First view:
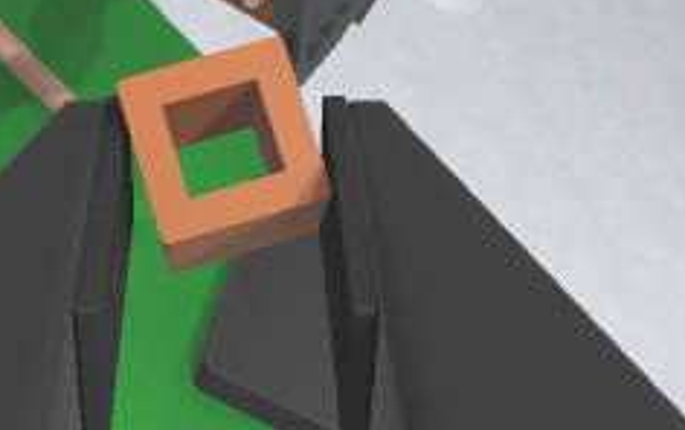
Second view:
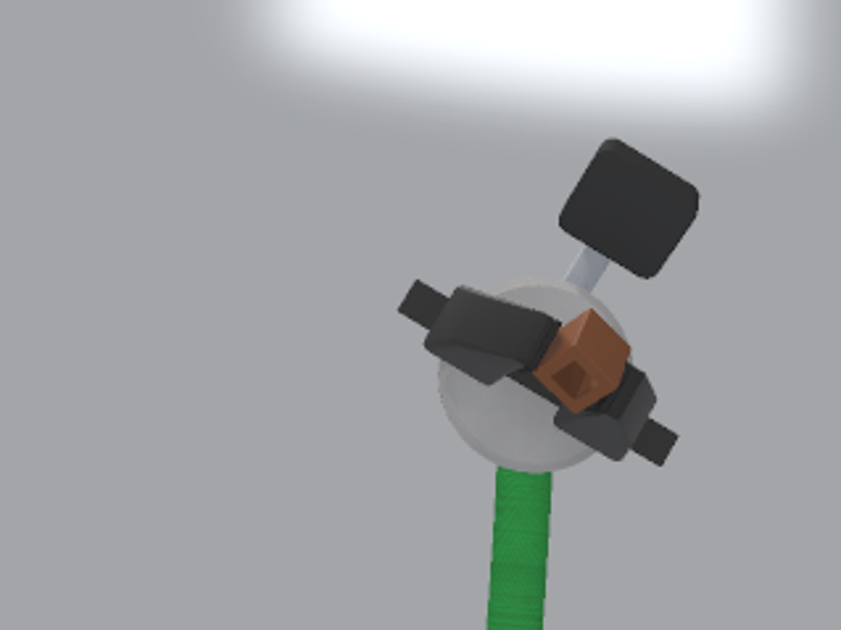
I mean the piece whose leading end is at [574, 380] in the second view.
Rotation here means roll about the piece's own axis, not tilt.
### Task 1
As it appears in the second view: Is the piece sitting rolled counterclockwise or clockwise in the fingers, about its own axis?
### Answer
clockwise

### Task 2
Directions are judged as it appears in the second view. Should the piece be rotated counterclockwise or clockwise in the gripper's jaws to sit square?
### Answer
counterclockwise
